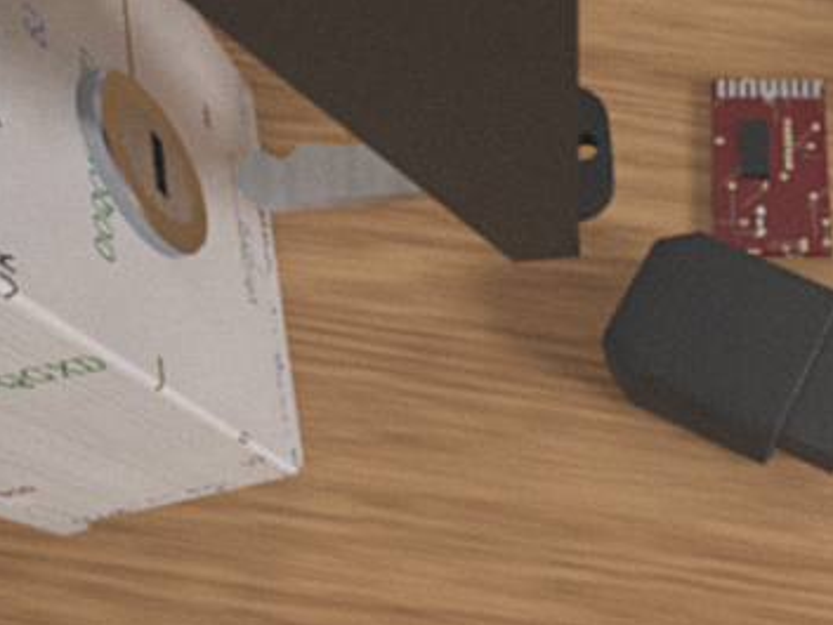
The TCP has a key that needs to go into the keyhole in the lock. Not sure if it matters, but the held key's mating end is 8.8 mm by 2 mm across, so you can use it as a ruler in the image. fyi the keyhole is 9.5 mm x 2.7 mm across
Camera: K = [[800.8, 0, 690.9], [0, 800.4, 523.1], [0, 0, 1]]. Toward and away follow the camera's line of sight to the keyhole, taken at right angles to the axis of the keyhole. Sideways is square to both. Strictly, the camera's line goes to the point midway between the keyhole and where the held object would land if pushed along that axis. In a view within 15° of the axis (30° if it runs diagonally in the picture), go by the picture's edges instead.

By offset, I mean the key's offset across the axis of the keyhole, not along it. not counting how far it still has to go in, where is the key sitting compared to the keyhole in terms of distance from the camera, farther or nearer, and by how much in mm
nearer, 3 mm

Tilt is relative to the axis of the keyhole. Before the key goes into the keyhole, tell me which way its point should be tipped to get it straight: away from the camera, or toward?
Toward

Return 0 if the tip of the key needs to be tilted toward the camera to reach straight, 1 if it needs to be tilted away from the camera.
0

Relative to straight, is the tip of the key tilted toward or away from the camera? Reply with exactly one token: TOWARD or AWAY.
AWAY

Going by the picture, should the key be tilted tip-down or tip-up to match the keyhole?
tip-down

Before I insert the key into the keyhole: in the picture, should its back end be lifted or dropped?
Lifted

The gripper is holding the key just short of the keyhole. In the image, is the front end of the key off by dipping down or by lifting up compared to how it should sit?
up

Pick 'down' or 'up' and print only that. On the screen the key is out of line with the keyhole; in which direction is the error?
down

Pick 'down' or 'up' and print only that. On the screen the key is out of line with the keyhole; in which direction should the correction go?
up
